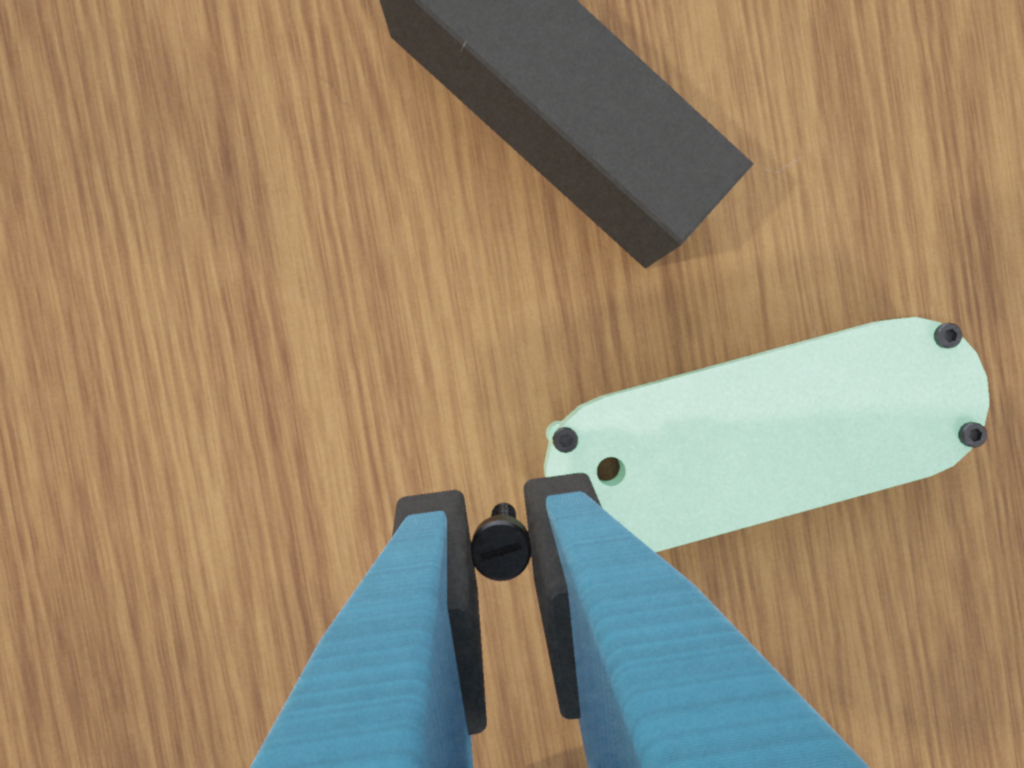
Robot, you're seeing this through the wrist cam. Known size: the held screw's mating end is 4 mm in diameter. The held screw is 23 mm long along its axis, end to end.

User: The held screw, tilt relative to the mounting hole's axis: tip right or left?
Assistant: right

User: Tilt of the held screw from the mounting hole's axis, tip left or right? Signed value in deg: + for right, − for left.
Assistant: 2

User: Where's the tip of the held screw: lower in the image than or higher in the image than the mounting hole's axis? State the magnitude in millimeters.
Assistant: lower, 4 mm

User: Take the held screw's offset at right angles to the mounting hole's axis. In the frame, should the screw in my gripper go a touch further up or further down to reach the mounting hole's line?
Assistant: up

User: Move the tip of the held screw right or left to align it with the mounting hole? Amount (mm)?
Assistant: right, 20 mm

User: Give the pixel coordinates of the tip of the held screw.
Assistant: (503, 514)

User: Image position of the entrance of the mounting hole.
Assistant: (611, 471)

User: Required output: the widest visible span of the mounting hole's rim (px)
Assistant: 30 px

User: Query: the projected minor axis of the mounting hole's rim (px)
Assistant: 29 px

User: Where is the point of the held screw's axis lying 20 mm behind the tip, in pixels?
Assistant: (501, 546)

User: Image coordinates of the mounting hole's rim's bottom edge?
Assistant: (611, 486)

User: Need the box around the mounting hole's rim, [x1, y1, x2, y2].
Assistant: [596, 456, 625, 486]

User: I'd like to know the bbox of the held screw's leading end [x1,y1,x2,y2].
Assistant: [490, 501, 516, 527]

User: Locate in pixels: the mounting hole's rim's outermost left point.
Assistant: (596, 471)

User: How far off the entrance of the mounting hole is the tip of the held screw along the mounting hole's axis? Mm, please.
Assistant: Hard to tell from nearly end-on: probably 10 to 25 mm. A look from the side would help.

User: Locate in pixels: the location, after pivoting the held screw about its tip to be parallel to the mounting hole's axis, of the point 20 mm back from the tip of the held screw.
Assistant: (506, 545)

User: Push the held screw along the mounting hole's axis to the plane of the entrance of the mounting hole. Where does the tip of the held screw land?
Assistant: (502, 492)

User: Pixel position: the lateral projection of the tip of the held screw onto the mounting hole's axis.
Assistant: (632, 490)
